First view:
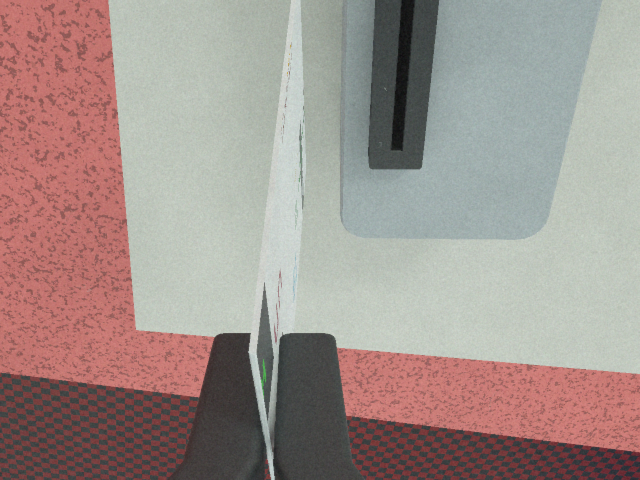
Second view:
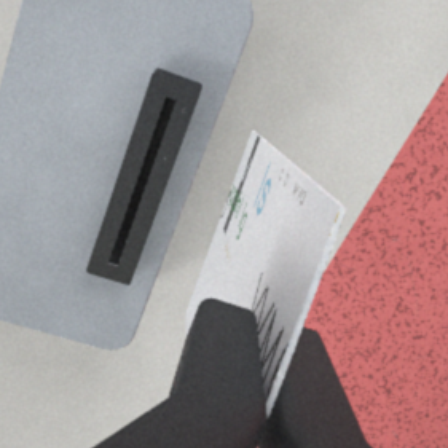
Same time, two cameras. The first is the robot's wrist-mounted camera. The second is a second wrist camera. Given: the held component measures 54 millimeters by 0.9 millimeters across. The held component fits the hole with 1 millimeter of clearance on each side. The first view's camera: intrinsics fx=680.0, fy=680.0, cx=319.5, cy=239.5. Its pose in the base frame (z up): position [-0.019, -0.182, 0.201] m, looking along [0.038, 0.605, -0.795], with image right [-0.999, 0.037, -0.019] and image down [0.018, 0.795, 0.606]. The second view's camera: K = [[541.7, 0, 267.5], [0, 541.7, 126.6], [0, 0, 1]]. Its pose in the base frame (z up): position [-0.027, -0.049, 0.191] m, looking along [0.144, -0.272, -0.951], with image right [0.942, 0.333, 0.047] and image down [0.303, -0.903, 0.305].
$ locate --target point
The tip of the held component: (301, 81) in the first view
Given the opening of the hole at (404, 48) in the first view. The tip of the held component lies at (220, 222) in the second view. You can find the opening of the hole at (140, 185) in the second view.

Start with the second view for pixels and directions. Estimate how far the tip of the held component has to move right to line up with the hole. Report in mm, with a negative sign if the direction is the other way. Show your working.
Tip at (220, 222), hole at (140, 185)
Gap along the axis ≈ 12.5 mm
Pushed straight in, it lands at (221, 202)
Its miss has a component of 83.0 px right
Scale that way ≈ 3.41 px/mm
Offset = 83.0 / 3.41 = 24.3 mm
Final answer: -24.3
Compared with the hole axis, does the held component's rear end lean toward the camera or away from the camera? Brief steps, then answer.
If it were straight, the held component would be seen about 28° from end-on
It's seen about 16° from end-on
Its rear end leans 28 - 16 = 12° toward the camera, so its tip points away from the camera
Final answer: toward
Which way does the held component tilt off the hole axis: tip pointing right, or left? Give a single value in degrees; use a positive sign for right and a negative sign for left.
-3
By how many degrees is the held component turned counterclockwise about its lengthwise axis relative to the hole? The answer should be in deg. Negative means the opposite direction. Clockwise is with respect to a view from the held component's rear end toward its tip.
0
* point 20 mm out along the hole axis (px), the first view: (411, 84)
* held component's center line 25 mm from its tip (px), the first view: (294, 157)
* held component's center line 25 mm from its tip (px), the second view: (227, 252)
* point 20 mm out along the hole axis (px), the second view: (126, 217)
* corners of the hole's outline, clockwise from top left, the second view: (166, 97), (176, 100), (117, 265), (108, 262)
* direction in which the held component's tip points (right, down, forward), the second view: [-0.15, -0.10, 0.98]
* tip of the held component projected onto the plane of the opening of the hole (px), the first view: (303, 59)
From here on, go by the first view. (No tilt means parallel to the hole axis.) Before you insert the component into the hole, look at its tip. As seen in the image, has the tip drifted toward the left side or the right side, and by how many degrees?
The right side, 2 degrees
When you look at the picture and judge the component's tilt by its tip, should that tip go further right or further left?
The tip should go further left.
